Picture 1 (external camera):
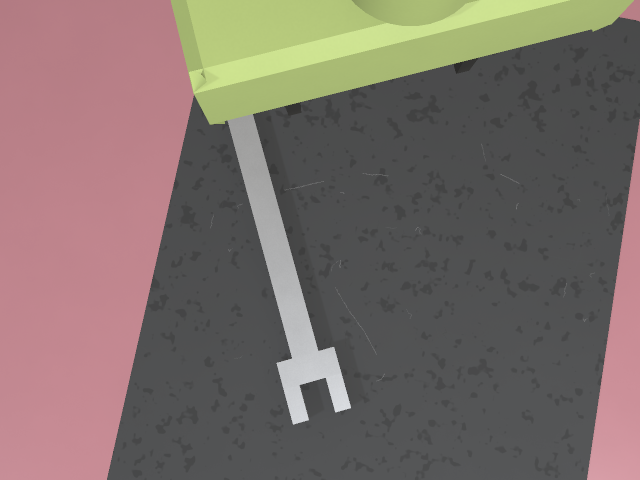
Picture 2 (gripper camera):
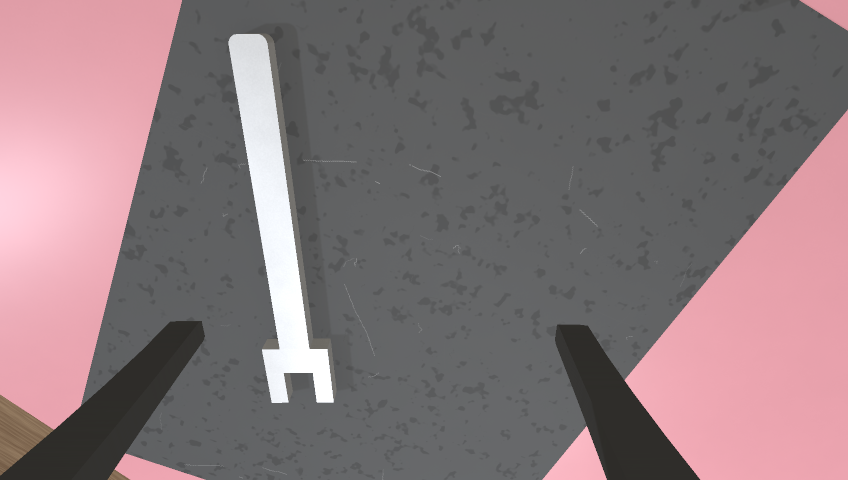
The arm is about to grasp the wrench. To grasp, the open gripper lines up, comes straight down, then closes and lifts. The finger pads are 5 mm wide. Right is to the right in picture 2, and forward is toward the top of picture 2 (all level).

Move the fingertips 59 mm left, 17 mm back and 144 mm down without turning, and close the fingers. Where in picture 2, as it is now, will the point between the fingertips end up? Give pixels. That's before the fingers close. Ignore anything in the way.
(288, 188)

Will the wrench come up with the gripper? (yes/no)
yes

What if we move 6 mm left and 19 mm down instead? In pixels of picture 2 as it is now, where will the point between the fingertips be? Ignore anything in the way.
(360, 285)

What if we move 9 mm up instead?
(374, 358)

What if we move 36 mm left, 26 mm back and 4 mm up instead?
(216, 441)

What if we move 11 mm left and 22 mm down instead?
(342, 277)

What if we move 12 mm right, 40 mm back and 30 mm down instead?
(433, 386)

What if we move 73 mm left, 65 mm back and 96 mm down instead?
(239, 327)
